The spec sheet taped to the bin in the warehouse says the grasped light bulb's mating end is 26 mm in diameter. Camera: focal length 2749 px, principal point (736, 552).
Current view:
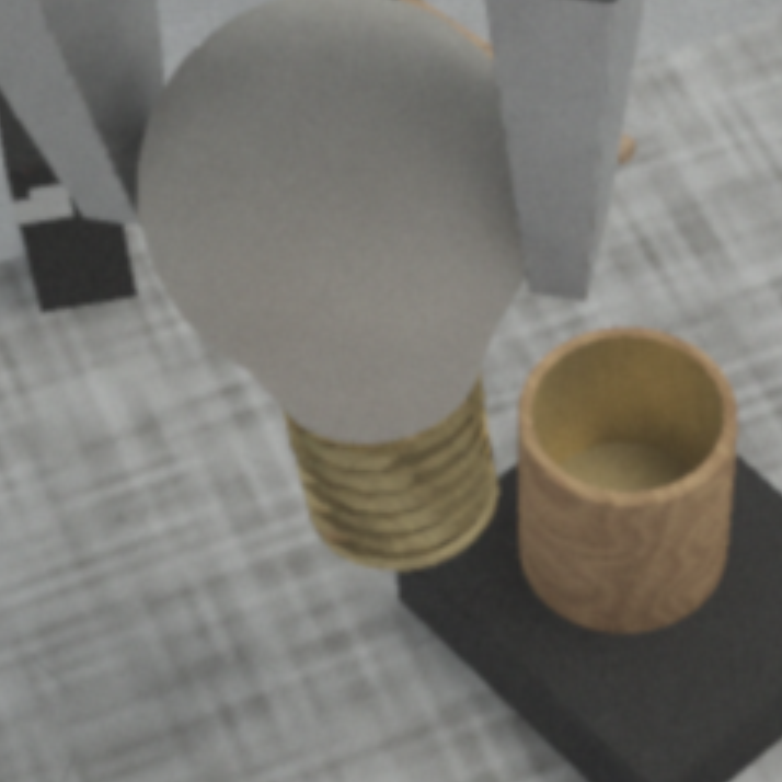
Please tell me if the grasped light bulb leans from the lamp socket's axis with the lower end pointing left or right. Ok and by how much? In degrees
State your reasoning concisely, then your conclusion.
Lower end at (404, 501)
50 mm back along its center line: (348, 226)
If it were straight, that would be at (384, 262)
The difference has a component of 36.4 px left
At about 8.52 px/mm, that's 36.4 / 8.52 = 4.3 mm
Its back end leans asin(4.3 / 50) = 5° that way, so its lower end points right
Answer: 5 deg right
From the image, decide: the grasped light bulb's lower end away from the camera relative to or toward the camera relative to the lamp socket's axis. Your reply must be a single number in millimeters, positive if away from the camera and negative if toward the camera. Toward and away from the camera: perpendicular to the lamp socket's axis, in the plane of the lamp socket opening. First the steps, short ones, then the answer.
Lower end at (404, 501), lamp socket at (628, 412)
Gap along the axis ≈ 2.7 mm
Pushed straight in, it lands at (405, 512)
Its miss has a component of 95.8 px toward the camera
Scale that way ≈ 6.05 px/mm
Offset = 95.8 / 6.05 = 15.8 mm
Answer: -15.8
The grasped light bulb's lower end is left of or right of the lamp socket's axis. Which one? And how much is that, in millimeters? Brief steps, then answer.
Lower end at (404, 501), lamp socket at (628, 412)
Gap along the axis ≈ 2.7 mm
Pushed straight in, it lands at (405, 512)
Its miss has a component of 225.1 px left
Scale that way ≈ 7.4 px/mm
Offset = 225.1 / 7.4 = 30.4 mm
Answer: 30.4 mm left
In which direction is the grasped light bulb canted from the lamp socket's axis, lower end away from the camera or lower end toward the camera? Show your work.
Lower end at (404, 501)
50 mm back along its center line: (348, 226)
If it were straight, that would be at (384, 262)
The difference has a component of 39.1 px away from the camera
At about 6.57 px/mm, that's 39.1 / 6.57 = 6.0 mm
Its back end leans asin(6.0 / 50) = 7° that way, so its lower end points toward the camera
Answer: toward
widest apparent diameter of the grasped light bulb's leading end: 178 px
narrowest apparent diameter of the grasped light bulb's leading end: 132 px
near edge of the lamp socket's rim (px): (632, 492)
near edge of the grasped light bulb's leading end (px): (402, 569)
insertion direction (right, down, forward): [-0.05, 0.55, 0.84]
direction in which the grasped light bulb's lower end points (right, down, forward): [0.04, 0.64, 0.77]
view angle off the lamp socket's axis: 36 deg
